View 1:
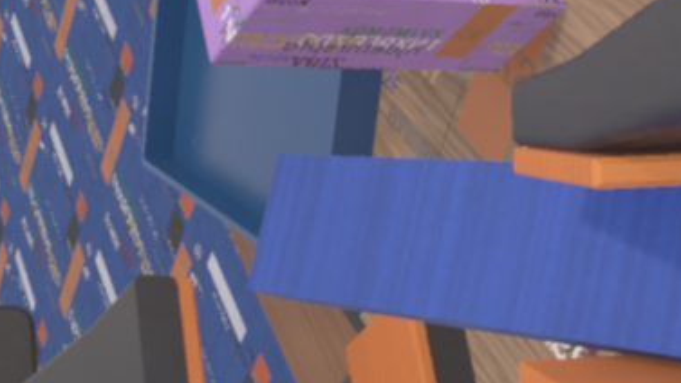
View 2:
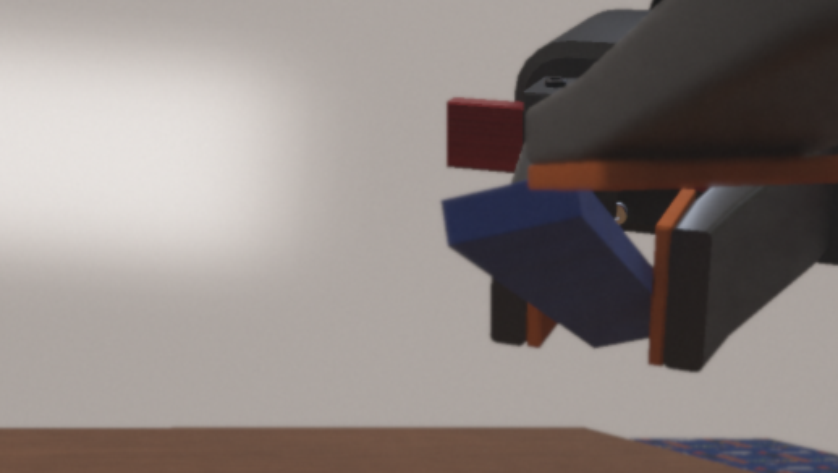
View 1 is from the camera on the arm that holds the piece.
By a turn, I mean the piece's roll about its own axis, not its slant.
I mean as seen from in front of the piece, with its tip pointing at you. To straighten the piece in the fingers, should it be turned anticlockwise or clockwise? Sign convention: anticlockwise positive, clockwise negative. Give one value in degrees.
-19
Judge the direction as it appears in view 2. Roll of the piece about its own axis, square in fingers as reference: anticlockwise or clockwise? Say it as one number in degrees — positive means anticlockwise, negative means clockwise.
19
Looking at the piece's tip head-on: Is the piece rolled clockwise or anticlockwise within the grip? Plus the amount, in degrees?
Anticlockwise, 19 deg
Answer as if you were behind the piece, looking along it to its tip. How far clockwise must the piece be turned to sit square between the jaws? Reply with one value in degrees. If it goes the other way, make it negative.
-19
